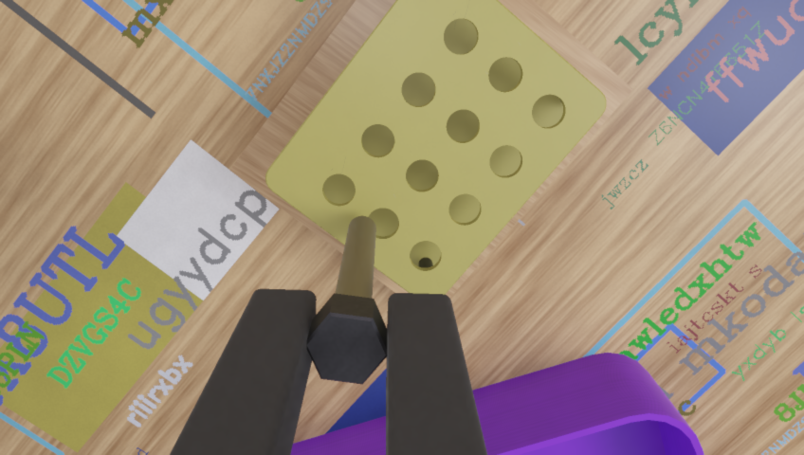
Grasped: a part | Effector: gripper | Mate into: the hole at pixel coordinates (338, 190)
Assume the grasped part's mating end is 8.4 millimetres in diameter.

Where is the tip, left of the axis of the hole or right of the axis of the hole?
Right
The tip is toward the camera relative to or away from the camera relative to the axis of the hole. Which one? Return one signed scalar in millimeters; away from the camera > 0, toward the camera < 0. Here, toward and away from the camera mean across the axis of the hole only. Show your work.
Tip at (362, 229), hole at (338, 190)
Gap along the axis ≈ 4.7 mm
Pushed straight in, it lands at (362, 224)
Its miss has a component of 29.1 px away from the camera
Scale that way ≈ 3.16 px/mm
Offset = 29.1 / 3.16 = 9.2 mm
Answer: 9.2
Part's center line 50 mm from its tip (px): (354, 290)
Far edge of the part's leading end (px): (359, 242)
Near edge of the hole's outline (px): (342, 174)
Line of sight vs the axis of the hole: 14°
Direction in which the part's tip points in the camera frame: [-0.02, -0.28, 0.96]
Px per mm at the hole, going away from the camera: 3.2
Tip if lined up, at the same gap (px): (337, 193)
